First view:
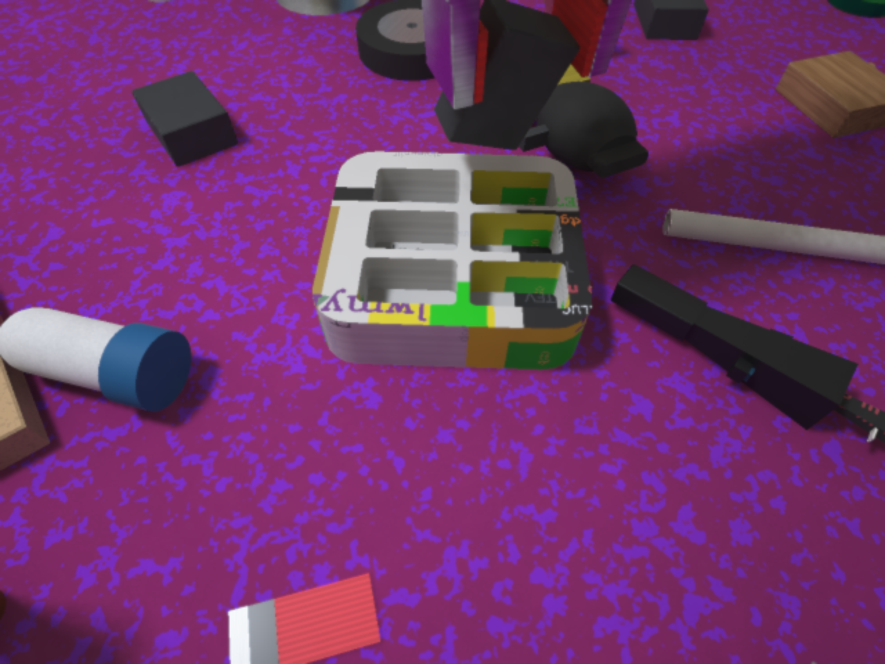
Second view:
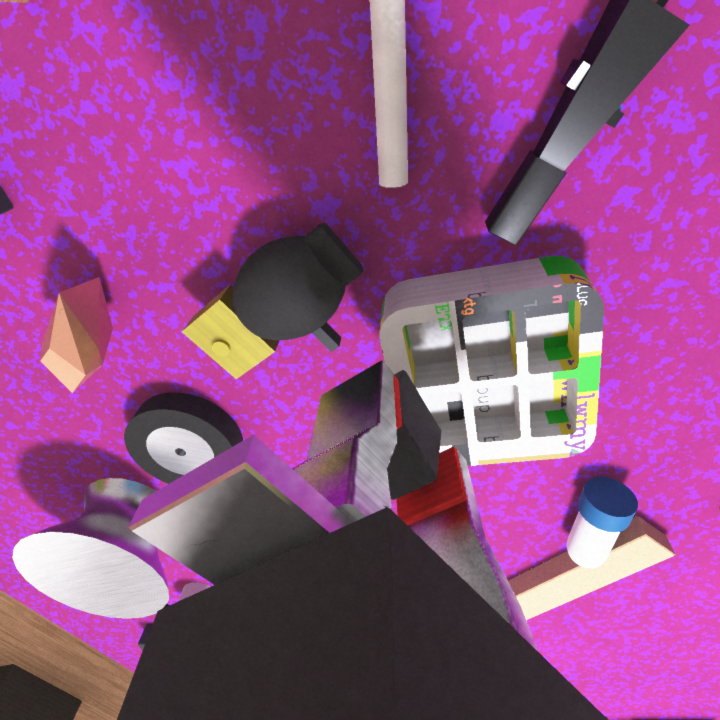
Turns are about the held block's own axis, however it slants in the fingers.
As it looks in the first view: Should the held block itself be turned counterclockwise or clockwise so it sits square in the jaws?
Counterclockwise
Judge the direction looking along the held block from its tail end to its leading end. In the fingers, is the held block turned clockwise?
Yes
